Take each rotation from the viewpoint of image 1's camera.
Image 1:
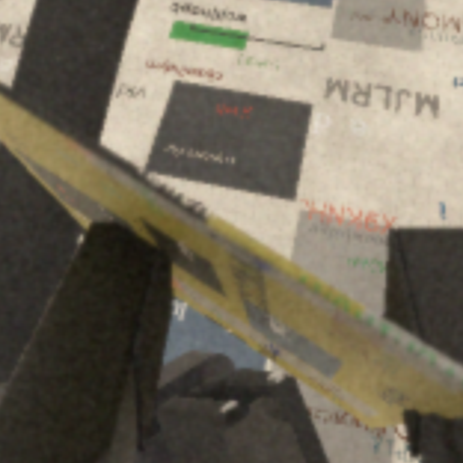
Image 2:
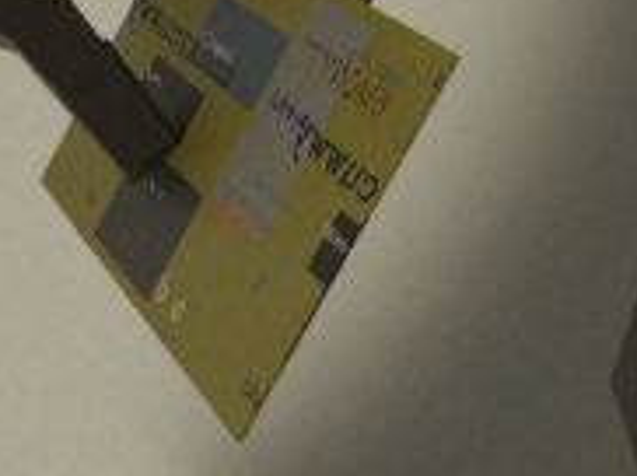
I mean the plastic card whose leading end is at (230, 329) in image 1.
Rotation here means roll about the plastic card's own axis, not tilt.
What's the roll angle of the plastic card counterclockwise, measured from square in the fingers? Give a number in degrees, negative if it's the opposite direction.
-29.2
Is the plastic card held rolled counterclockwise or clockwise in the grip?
clockwise
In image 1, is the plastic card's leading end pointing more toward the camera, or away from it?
away
